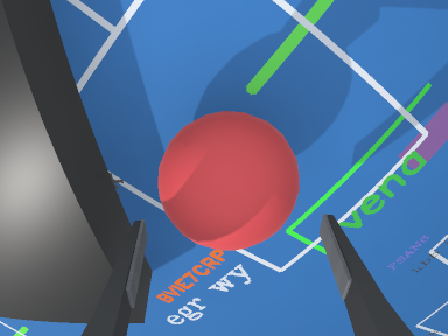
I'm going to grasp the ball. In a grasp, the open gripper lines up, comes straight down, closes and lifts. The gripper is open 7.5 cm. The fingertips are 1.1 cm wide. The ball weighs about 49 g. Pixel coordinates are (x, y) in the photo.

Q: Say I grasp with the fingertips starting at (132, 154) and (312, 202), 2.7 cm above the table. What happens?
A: It's held firmly, and lifts cleanly.
